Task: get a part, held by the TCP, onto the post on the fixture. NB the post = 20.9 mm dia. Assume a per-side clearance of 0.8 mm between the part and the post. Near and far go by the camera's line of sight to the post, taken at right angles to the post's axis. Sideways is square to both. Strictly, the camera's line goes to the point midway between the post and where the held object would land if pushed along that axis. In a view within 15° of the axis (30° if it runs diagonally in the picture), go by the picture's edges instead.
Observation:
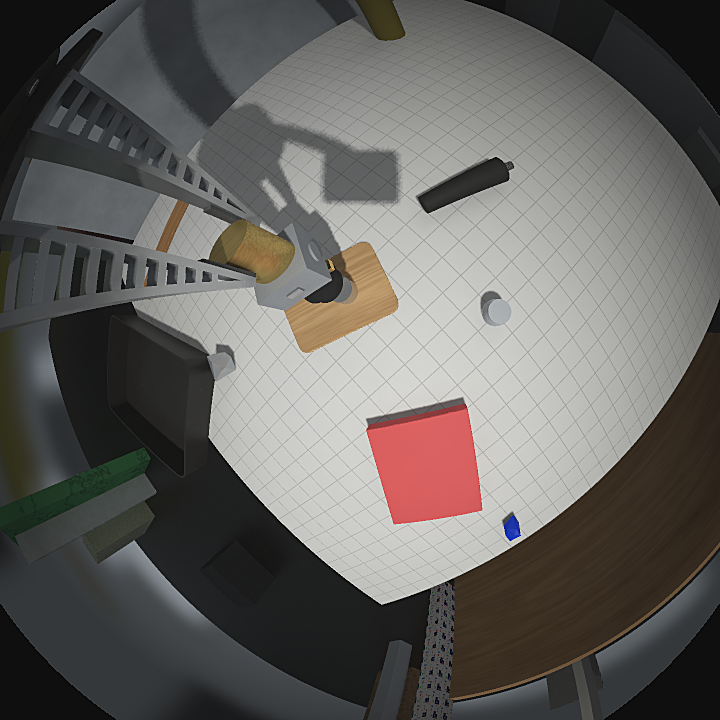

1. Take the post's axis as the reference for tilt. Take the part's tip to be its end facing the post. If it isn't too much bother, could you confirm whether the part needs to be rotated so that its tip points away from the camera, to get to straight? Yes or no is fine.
Yes

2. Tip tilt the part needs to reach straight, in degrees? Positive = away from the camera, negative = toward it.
+14°

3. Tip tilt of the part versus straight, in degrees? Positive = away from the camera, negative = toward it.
-14°
